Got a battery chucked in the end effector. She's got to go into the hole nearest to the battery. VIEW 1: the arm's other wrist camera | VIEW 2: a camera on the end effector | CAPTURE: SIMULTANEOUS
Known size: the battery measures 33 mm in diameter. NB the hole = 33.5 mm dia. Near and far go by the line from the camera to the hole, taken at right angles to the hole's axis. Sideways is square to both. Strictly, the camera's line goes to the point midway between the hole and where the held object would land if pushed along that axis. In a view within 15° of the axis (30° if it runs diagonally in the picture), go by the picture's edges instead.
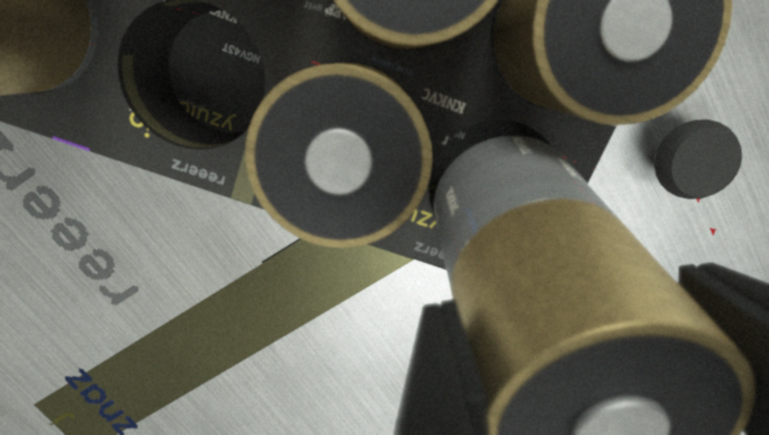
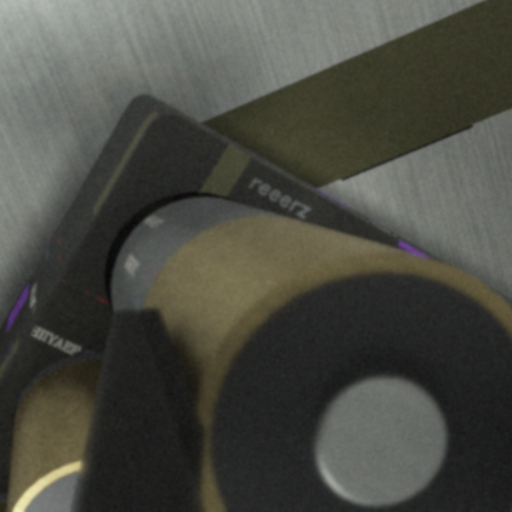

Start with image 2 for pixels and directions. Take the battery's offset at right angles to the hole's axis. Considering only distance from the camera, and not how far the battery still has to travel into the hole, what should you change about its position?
Move it farther from the camera
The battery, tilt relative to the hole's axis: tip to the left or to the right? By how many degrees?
6° left
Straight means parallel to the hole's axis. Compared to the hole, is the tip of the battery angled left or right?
Left.
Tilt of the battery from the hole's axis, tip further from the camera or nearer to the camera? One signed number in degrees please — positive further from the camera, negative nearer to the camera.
9
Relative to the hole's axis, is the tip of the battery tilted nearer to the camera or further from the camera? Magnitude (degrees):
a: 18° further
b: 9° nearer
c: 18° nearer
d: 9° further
d
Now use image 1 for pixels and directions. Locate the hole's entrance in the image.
[495, 187]
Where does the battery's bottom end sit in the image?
[504, 203]
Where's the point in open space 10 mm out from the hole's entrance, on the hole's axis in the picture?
[505, 198]
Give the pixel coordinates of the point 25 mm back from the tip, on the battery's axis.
[534, 263]
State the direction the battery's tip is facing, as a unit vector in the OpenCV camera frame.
[-0.03, -0.47, 0.88]
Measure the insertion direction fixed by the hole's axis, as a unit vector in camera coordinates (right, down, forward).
[-0.02, -0.30, 0.95]
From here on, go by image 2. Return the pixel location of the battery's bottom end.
[201, 287]
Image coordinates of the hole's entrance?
[189, 274]
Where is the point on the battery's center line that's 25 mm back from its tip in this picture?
[246, 325]
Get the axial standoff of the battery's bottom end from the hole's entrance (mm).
9.5
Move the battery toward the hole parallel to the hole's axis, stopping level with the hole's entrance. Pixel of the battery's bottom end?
[191, 268]
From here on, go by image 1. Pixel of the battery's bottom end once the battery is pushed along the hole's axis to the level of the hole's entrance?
[495, 192]
